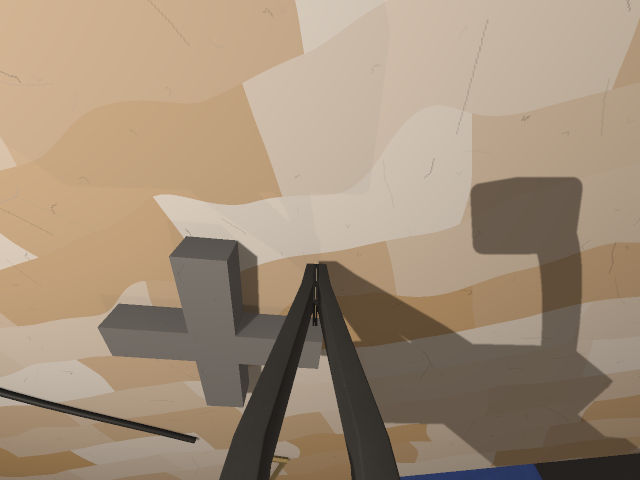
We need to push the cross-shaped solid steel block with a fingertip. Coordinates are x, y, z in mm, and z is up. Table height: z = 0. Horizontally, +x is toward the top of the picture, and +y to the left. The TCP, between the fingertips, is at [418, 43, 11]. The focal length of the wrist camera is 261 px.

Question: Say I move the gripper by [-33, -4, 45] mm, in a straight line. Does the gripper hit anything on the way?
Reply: No.

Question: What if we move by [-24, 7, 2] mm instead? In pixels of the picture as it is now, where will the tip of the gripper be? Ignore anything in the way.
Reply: [305, 309]

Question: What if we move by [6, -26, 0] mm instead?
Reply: [361, 269]

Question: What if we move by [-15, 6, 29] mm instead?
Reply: [303, 336]
